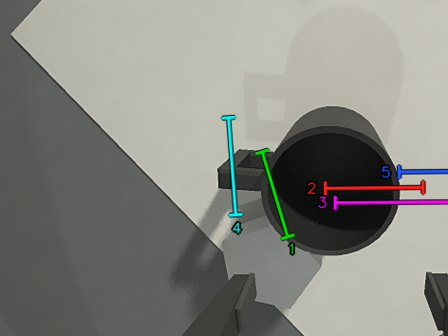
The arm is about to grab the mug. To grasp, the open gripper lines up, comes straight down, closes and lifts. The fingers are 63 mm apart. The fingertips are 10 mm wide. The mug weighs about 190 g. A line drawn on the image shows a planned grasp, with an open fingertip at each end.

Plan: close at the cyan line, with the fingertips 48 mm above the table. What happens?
It's held firmly, and lifts cleanly.
